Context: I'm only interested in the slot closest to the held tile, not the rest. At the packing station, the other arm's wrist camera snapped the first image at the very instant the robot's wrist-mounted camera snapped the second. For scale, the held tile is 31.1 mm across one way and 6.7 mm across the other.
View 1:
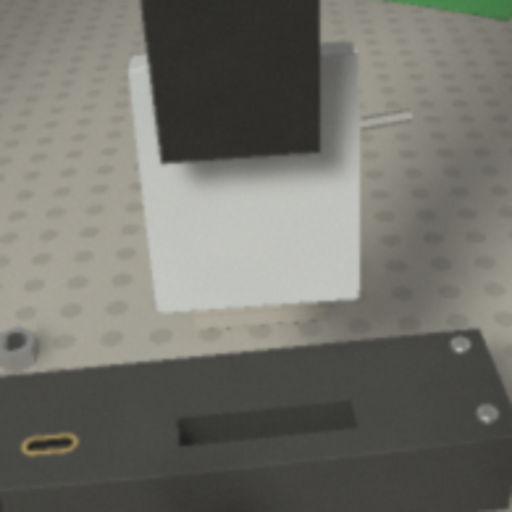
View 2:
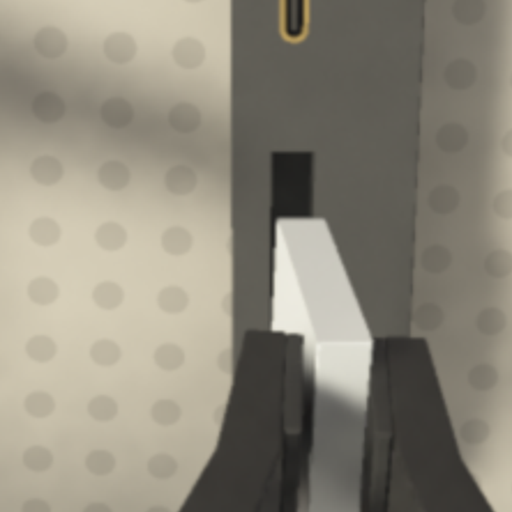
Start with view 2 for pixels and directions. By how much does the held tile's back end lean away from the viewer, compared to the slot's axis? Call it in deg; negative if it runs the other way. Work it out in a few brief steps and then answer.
If it were straight, the held tile would be seen about 26° from end-on
It's seen about 28° from end-on
Its back end leans 28 - 26 = 2° away from the viewer, so its leading end points toward the viewer
So: 2

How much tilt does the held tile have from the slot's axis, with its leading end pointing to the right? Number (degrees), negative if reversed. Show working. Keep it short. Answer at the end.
Leading end at x=295, y=315
30 mm back along its center line: x=326, y=419
If it were straight, that would be at x=300, y=418
The difference has a component of 26.2 px to the right
At about 7.79 px/mm, that's 26.2 / 7.79 = 3.4 mm
Its back end leans asin(3.4 / 30) = 7° that way, so its leading end points to the left
So: -7
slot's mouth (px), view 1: x=266, y=423
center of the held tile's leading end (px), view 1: x=257, y=295
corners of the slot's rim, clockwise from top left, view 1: x=177, y=418, x=351, y=400, x=357, y=427, x=178, y=446
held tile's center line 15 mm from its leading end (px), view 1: x=251, y=208
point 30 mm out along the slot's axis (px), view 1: x=257, y=285
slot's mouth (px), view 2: x=291, y=241
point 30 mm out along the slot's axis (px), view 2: x=295, y=322
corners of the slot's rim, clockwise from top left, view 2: x=270, y=151, x=314, y=151, x=311, y=327, x=269, y=327
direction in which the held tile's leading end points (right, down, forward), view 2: [-0.15, -0.37, 0.92]
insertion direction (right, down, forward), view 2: [-0.04, -0.37, 0.93]
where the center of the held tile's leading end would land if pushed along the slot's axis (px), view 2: x=291, y=240
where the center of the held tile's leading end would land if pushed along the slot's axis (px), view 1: x=265, y=423
